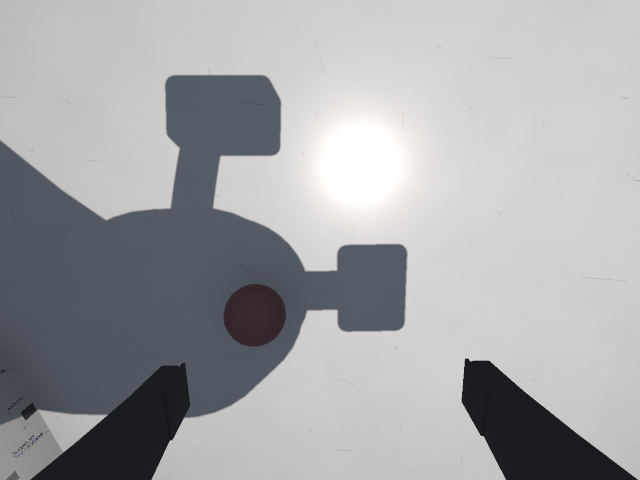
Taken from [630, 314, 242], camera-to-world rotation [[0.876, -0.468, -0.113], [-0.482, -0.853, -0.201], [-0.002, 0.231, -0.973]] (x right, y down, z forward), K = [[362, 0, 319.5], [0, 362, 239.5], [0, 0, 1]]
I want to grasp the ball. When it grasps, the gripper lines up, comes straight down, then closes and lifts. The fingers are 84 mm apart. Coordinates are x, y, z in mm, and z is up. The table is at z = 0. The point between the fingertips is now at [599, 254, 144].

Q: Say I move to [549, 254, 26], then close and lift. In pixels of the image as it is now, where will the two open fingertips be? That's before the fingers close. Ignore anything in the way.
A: [189, 303] and [320, 301]

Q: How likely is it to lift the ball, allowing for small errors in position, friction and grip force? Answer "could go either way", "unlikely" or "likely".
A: could go either way
